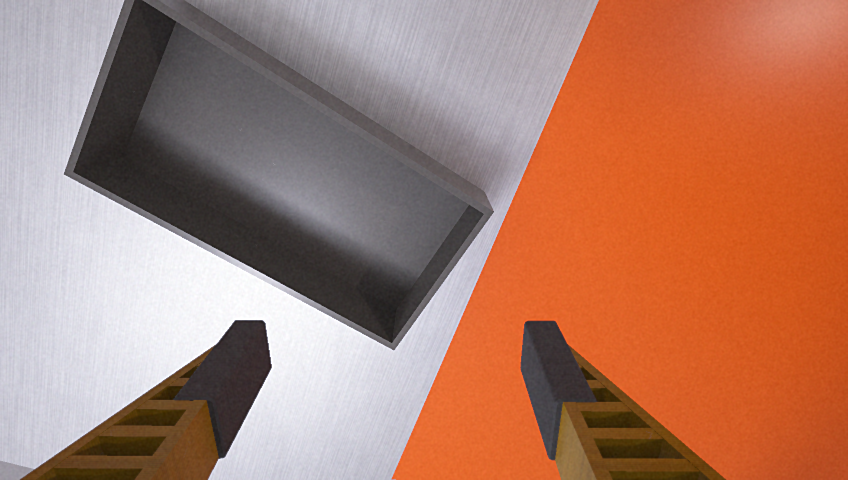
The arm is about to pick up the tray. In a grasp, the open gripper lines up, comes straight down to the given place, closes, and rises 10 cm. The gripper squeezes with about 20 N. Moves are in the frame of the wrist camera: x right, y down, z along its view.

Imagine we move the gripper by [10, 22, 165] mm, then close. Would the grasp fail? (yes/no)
yes
